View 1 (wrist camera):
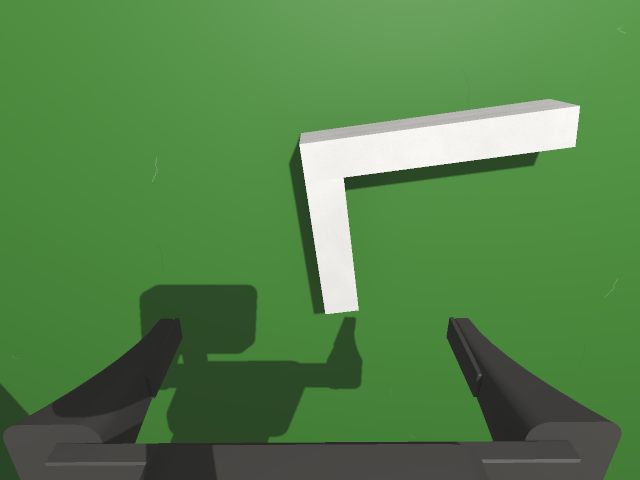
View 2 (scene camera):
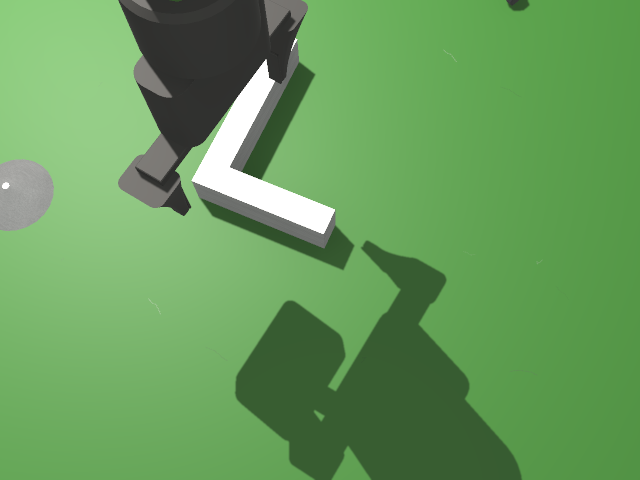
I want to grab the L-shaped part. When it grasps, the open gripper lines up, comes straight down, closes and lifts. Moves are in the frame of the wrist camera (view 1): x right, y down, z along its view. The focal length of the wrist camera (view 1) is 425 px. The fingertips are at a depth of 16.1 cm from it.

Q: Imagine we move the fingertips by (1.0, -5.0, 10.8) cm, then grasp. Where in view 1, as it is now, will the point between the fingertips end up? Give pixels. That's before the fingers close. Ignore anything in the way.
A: (332, 213)

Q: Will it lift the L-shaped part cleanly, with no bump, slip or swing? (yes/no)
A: yes
